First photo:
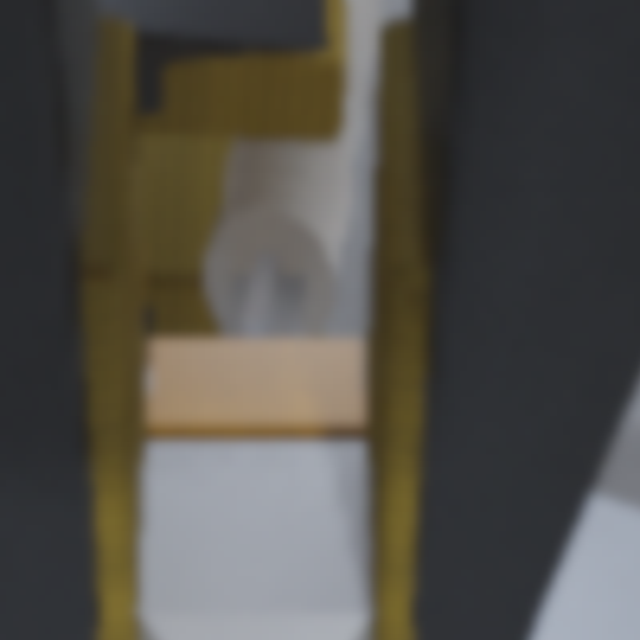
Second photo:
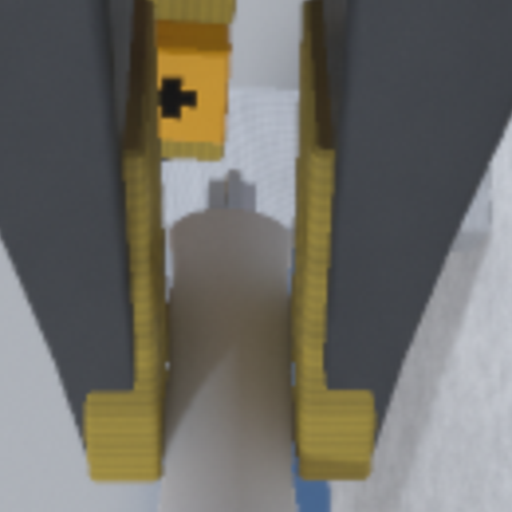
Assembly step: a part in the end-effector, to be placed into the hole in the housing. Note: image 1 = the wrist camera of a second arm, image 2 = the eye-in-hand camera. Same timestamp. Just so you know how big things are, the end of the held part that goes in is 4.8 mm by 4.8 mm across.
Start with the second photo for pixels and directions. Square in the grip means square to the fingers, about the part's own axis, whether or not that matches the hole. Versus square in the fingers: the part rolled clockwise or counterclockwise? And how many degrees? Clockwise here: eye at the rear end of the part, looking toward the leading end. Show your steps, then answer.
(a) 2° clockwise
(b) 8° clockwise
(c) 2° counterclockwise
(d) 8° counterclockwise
Across its leading end, its midline runs from [208, 183] to [255, 188]
Square in the fingers, that would run from [207, 185] to [255, 185]
So it's rolled about 8° clockwise
Answer: b

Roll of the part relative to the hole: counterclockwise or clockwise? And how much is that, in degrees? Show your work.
Across its leading end, its midline runs from [208, 183] to [255, 188]
Matched to the hole, that would run from [208, 184] to [255, 186]
So it's rolled about 4° clockwise
Answer: clockwise, 4°

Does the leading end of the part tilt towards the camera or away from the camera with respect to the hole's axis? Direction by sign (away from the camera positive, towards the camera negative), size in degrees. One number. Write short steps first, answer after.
Leading end at [231, 185]
30 mm back along its center line: [228, 435]
If it were straight, that would be at [233, 409]
The difference has a component of 27.9 px away from the camera
At about 7.65 px/mm, that's 27.9 / 7.65 = 3.6 mm
Its rear end leans asin(3.6 / 30) = 7° that way, so its leading end points towards the camera
Answer: -7

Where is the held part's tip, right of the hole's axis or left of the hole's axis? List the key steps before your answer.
Leading end at [231, 185], hole at [171, 98]
Gap along the axis ≈ 13.7 mm
Pushed straight in, it lands at [231, 102]
Its miss has a component of 60.0 px right
Scale that way ≈ 9.52 px/mm
Offset = 60.0 / 9.52 = 6.3 mm
Answer: right
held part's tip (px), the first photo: [257, 350]
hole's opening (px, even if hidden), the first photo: [256, 413]
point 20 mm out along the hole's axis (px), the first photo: [256, 210]
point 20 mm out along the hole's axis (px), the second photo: [166, 223]
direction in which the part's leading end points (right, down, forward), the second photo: [-0.01, -0.80, 0.61]
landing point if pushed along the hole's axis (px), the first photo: [257, 494]

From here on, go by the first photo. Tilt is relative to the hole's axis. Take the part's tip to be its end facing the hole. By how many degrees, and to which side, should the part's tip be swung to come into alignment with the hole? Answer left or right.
7 degrees, right
